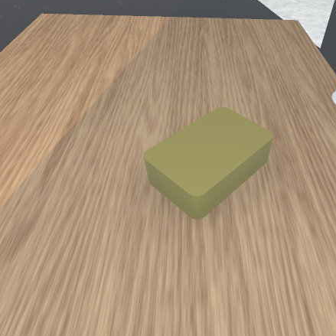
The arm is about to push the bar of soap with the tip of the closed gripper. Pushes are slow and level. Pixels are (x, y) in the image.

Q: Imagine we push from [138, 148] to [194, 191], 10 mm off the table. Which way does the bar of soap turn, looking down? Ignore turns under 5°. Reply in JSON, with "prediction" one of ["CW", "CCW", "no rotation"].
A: {"prediction": "CCW"}
